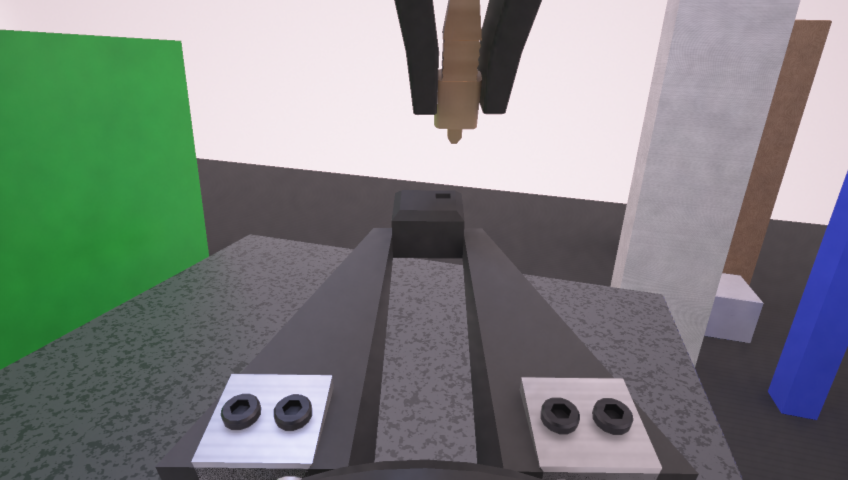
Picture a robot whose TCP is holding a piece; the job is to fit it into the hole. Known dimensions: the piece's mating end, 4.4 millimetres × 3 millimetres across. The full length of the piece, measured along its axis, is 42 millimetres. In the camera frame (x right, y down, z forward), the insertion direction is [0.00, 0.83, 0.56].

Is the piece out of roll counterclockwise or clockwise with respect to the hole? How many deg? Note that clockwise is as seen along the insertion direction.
Unclear from this view: somewhere between 5.0° clockwise and 28.0° counterclockwise. I'd look again from closer, or from another side.
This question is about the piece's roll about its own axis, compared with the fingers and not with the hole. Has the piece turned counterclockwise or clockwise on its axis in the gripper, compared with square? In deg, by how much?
Can't tell exactly from this view: somewhere between 32.0° clockwise and 1.0° counterclockwise. A closer look or another angle would help.
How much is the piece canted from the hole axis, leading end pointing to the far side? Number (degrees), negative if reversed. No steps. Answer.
9.3
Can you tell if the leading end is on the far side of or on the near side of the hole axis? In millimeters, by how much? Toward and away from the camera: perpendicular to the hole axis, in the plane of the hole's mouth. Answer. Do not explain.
7.7 mm to the far side
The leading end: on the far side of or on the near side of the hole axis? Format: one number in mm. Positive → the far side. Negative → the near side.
7.7
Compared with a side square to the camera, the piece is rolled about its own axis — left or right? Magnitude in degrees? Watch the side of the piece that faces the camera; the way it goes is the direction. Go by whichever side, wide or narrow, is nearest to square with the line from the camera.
Hard to tell from this view: probably between 20.0° left and 13.0° right. I'd look again from closer, or from another side.
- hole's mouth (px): (443,196)
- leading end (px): (453,142)
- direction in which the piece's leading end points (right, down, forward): [-0.02, 0.73, 0.68]
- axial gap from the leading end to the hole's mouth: 14.7 mm
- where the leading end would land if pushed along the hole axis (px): (452,185)
